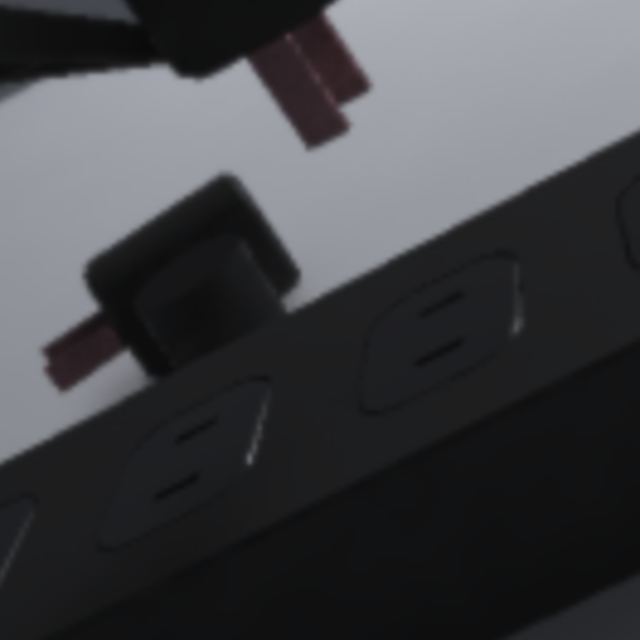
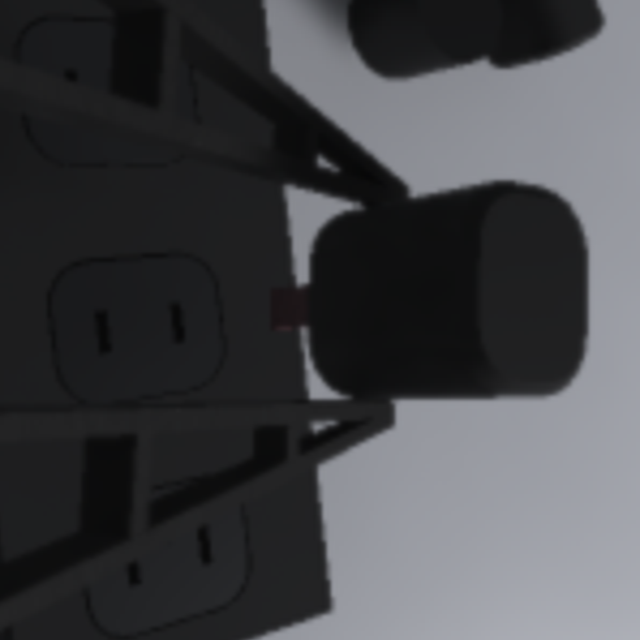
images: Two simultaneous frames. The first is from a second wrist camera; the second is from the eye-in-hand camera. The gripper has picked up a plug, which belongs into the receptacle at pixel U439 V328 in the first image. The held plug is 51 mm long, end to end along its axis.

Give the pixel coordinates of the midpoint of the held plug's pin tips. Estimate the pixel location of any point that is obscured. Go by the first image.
[343, 118]
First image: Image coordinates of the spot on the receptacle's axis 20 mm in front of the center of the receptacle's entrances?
[359, 199]
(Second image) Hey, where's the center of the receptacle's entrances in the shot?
[141, 327]
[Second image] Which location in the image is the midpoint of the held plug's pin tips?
[309, 312]
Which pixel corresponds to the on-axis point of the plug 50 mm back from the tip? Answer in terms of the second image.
[528, 289]
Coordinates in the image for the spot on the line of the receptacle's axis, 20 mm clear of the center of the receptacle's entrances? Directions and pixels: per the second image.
[204, 325]
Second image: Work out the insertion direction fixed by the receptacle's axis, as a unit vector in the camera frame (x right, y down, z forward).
[-0.73, 0.01, 0.68]
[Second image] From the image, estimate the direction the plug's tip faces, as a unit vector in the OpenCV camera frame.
[-0.73, 0.05, 0.68]
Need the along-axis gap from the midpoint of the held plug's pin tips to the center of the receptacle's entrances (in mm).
26.3 mm
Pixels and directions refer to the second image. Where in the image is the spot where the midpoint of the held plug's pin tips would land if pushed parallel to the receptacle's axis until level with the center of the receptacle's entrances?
[221, 315]
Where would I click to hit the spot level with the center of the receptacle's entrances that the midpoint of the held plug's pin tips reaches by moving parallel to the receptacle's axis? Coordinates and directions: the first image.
[440, 277]
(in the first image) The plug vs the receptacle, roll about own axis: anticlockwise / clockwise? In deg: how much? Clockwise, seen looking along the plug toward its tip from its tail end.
Clockwise, 10.4 degrees
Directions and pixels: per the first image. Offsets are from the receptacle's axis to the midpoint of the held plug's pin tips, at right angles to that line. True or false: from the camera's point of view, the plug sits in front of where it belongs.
False
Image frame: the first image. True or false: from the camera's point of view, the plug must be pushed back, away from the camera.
False
